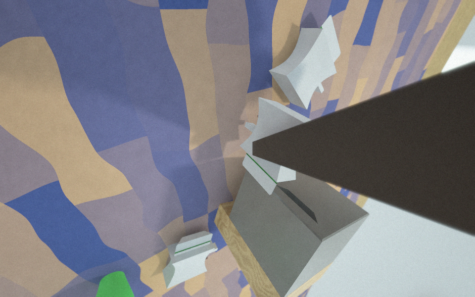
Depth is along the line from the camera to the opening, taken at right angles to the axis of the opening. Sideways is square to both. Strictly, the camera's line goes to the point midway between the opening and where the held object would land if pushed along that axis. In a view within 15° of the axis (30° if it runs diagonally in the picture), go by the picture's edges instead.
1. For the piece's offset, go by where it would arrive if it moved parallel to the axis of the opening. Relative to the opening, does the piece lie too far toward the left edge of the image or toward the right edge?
It lies too far toward the left edge.
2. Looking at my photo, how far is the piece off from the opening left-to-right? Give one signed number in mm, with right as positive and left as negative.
-21 mm
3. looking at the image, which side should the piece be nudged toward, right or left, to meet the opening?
right
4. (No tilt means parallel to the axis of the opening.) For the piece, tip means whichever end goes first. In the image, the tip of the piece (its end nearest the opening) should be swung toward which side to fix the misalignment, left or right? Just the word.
right
